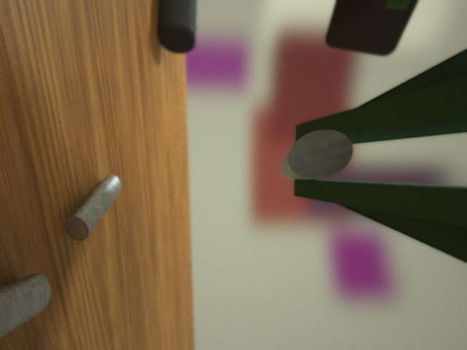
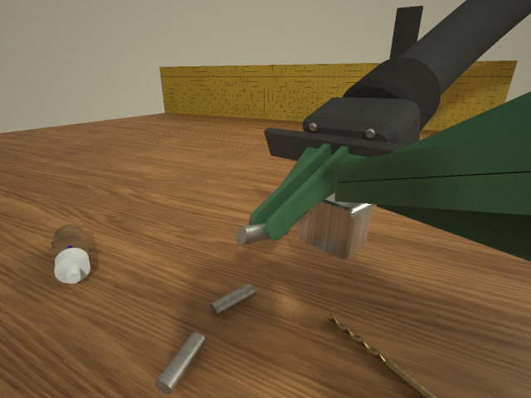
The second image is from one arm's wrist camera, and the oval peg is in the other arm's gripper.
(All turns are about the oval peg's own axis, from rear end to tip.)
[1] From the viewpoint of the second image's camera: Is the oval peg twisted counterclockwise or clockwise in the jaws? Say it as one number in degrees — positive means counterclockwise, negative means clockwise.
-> -19

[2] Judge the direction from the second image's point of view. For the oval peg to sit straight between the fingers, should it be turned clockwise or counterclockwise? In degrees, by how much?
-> counterclockwise, 19°
